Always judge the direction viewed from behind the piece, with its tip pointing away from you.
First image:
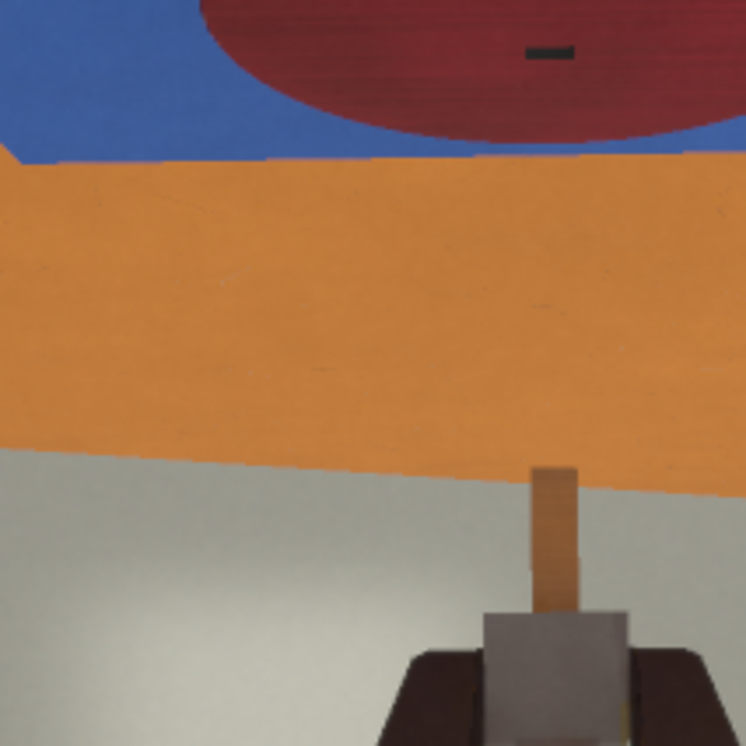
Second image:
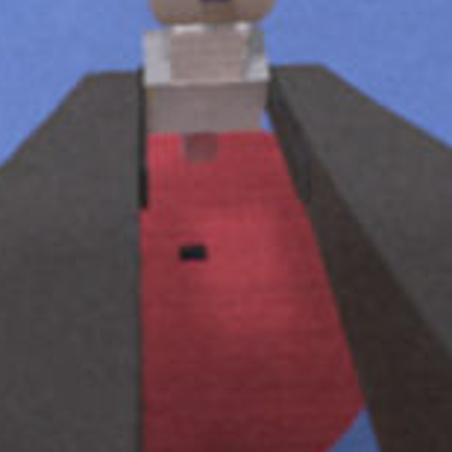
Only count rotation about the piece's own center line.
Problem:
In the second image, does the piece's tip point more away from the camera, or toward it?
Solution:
away
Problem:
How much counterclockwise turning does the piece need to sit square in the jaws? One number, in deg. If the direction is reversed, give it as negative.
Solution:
0
